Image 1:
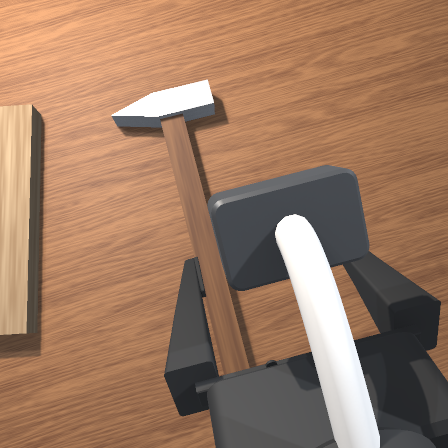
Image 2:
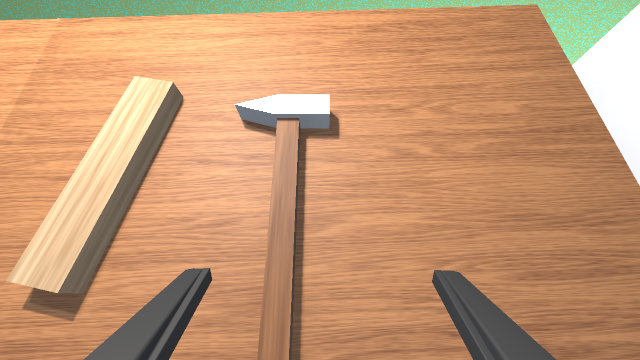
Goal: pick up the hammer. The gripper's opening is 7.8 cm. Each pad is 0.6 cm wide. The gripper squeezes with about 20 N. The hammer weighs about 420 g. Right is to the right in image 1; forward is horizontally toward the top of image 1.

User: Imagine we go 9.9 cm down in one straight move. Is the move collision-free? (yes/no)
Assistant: yes
